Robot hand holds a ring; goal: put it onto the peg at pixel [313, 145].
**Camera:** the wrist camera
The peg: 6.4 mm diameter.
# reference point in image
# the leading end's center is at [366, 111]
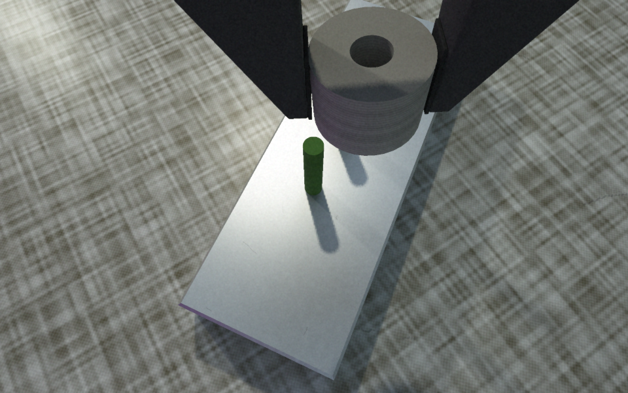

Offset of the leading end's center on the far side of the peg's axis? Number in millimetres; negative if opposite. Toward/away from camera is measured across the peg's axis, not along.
-10.3

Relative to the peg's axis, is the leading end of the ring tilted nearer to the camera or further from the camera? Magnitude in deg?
2.8 deg nearer

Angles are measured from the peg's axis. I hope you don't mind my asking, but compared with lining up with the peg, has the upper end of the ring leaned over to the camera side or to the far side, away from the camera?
Far side

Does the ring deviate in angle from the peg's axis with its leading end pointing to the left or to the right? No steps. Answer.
Right
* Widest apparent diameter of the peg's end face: 22 px
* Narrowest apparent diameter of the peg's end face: 19 px
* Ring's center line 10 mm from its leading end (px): [369, 77]
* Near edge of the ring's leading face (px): [364, 156]
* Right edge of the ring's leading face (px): [420, 113]
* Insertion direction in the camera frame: [0.00, 0.40, 0.92]
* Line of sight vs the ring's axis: 38.3 deg
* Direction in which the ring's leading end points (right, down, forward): [0.06, 0.44, 0.89]
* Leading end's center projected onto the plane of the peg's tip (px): [352, 180]
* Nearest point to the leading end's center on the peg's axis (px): [313, 67]
